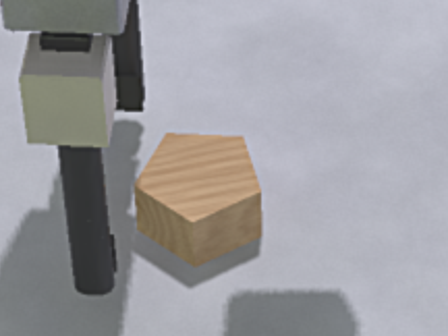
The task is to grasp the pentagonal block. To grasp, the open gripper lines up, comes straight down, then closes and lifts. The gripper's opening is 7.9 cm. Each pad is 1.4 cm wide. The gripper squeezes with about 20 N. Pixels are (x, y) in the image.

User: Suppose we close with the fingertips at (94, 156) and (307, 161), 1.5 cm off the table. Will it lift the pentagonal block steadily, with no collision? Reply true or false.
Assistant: true
